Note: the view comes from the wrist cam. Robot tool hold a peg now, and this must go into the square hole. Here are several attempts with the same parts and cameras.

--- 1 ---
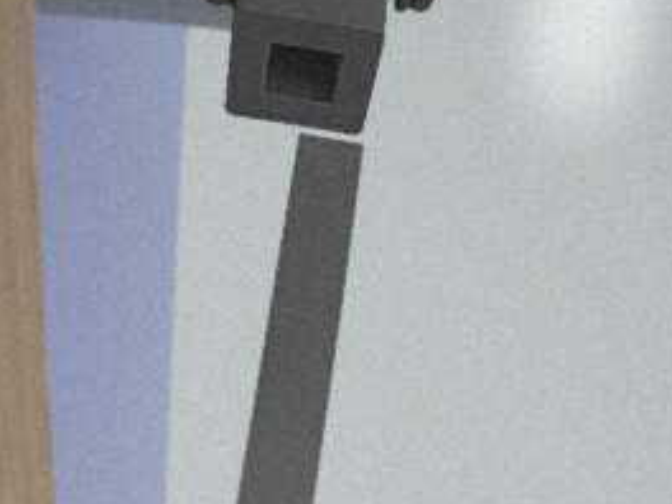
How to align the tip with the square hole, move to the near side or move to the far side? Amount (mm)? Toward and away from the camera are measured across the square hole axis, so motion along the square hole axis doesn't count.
Near side, 1 mm
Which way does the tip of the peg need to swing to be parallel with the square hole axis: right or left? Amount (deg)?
Left, 0.9 deg
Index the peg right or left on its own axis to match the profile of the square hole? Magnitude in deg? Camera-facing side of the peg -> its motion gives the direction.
Right, 0.1 deg
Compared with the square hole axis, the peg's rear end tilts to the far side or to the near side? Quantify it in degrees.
Far side, 9.5 deg

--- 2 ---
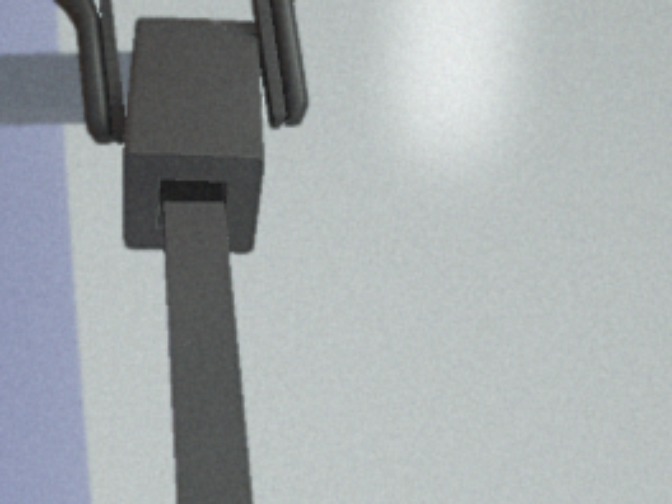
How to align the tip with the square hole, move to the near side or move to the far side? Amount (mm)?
Far side, 1 mm
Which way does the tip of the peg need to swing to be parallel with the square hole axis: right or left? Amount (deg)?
Right, 3.7 deg
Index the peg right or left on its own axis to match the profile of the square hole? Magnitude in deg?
Left, 0.1 deg
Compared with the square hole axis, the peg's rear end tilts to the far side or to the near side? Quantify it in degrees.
Far side, 0.1 deg

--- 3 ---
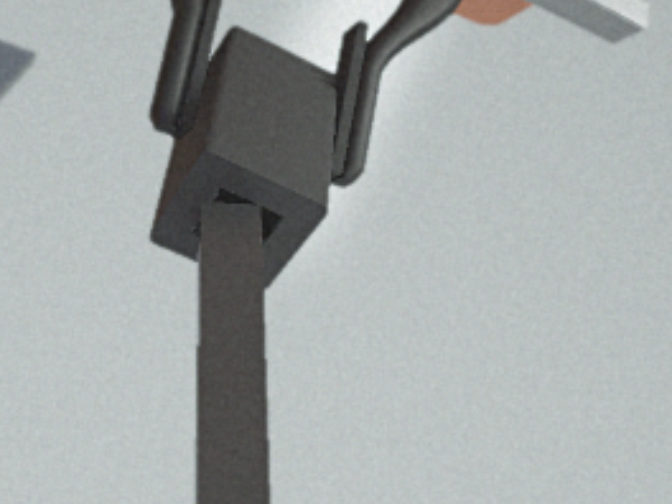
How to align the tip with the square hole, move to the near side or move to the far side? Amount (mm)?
Far side, 1 mm
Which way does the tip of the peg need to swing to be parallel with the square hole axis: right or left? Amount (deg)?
Right, 7.3 deg
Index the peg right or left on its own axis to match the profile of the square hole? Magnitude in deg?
Right, 22.3 deg
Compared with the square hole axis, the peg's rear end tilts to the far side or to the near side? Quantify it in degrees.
Far side, 3.1 deg

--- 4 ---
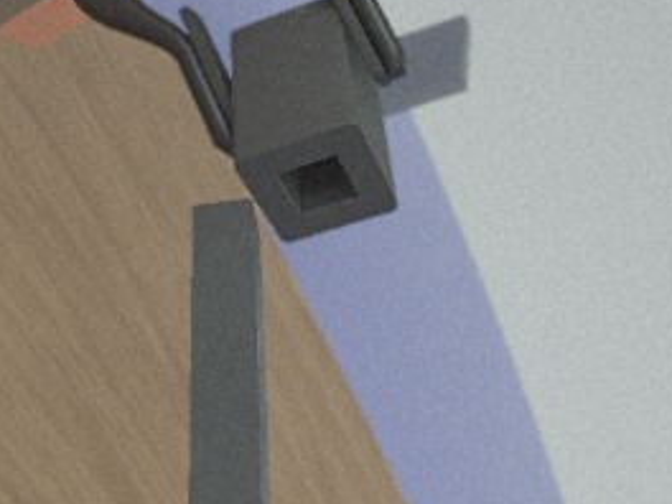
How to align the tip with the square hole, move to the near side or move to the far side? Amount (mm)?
Far side, 5 mm
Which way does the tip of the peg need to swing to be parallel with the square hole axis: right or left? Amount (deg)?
0.0 deg
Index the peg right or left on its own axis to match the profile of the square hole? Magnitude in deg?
Left, 16.4 deg
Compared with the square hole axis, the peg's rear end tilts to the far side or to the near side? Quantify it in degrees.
0.0 deg

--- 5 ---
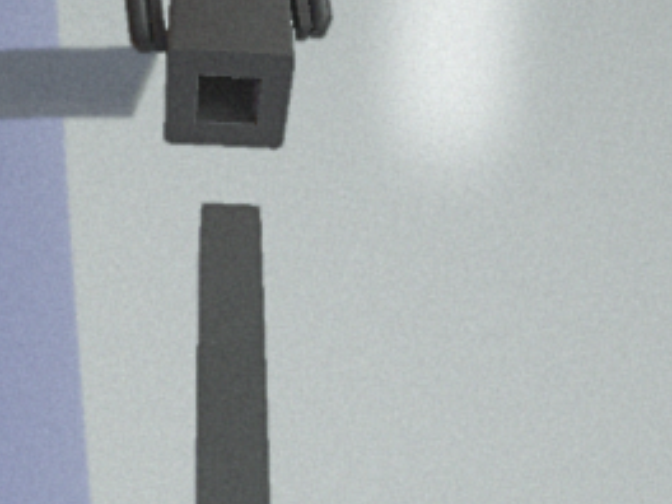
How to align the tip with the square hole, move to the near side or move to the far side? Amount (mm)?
0 mm
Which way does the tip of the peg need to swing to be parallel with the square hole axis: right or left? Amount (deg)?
0.0 deg
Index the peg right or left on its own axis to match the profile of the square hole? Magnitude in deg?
0.0 deg
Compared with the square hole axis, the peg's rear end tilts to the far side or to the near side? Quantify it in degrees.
0.0 deg

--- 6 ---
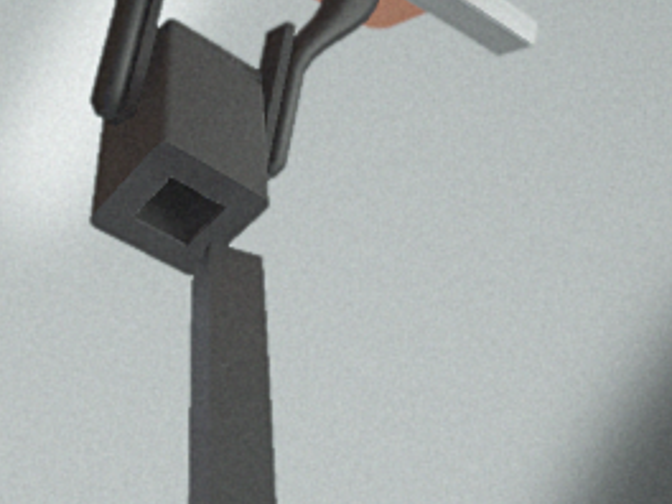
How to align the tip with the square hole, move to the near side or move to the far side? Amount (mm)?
Near side, 5 mm
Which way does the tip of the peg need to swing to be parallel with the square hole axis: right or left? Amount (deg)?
Right, 0.1 deg
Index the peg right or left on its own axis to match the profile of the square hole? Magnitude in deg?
Right, 17.5 deg
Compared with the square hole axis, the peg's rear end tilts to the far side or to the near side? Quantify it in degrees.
Near side, 4.6 deg

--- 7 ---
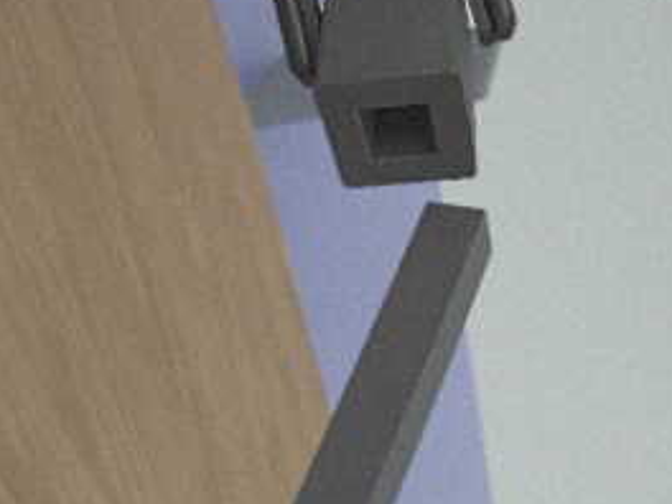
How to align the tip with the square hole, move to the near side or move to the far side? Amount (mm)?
Near side, 6 mm
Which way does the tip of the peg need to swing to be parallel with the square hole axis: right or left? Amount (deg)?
Left, 16.6 deg
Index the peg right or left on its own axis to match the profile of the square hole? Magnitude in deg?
Right, 0.8 deg
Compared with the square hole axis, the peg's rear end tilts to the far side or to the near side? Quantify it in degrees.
Far side, 2.0 deg

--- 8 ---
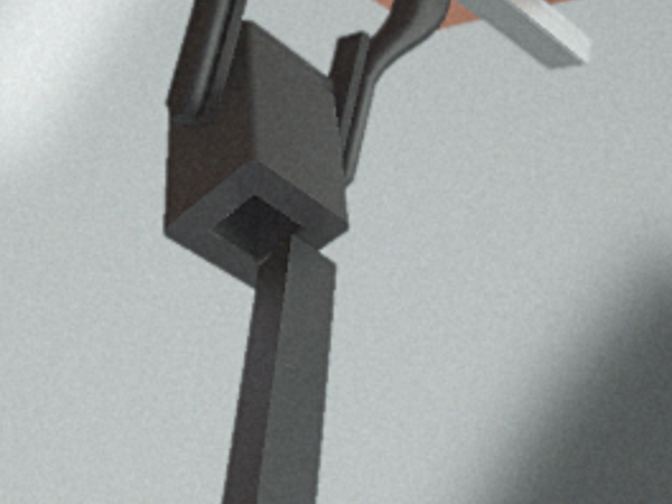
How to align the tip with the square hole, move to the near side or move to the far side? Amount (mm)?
Near side, 5 mm
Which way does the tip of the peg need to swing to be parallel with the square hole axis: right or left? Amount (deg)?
Left, 6.9 deg
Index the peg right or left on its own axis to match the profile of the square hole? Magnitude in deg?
Right, 8.4 deg
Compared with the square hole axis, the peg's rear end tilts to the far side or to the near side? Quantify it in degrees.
Near side, 7.1 deg
